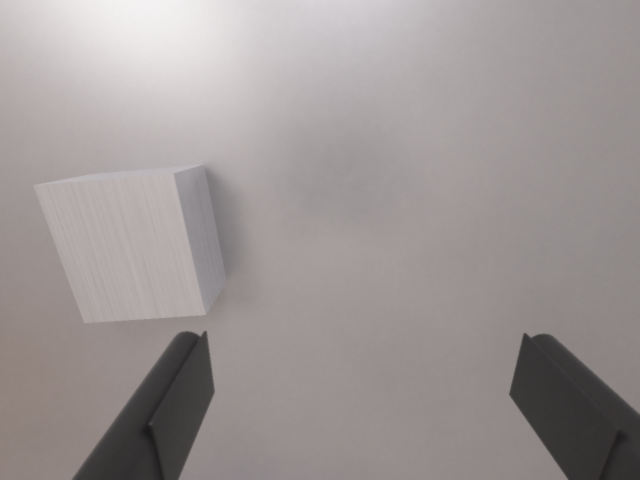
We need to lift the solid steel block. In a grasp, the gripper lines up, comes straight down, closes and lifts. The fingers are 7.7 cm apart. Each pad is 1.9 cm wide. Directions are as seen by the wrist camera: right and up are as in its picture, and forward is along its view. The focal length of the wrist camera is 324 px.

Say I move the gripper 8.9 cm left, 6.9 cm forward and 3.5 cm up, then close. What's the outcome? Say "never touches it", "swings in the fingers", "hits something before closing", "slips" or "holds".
holds

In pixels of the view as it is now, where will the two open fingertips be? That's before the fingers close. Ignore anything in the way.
(70, 232) and (234, 232)
